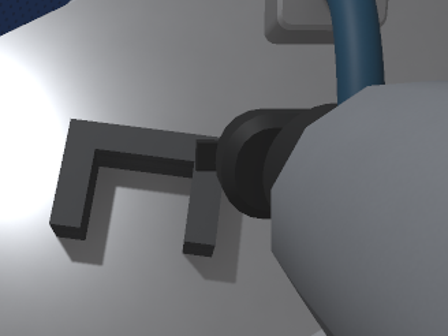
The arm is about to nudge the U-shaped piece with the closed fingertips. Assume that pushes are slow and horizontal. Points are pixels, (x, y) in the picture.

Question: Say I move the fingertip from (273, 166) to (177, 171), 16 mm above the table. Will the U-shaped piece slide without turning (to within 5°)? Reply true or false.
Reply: true
